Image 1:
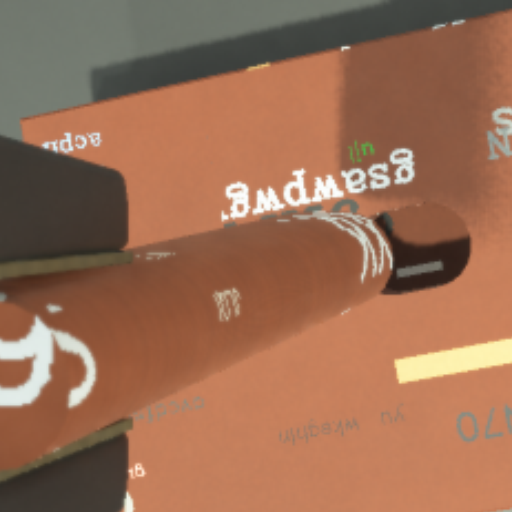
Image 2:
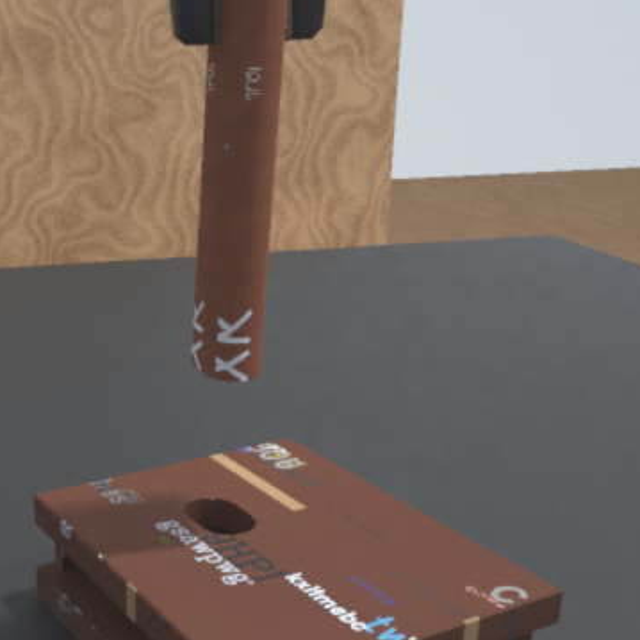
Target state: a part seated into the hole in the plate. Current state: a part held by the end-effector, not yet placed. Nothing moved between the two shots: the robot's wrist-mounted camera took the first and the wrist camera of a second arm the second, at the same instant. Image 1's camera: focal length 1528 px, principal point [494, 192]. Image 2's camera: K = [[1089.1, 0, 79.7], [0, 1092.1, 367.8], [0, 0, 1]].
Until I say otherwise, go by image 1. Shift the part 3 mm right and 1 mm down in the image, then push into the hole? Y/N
No. Roll the part 11.3° counterclockwise, as seen from its back end. Then make that move, and slide it straight in.
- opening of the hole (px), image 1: [410, 249]
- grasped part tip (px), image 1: [324, 258]
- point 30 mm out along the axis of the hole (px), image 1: [349, 265]
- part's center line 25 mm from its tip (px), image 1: [245, 285]
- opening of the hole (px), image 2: [219, 515]
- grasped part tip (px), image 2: [225, 367]
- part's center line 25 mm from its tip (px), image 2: [233, 227]
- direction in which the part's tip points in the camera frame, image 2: [-0.02, 0.94, 0.33]
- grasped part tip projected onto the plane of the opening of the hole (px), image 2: [221, 522]
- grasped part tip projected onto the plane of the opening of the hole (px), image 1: [389, 243]
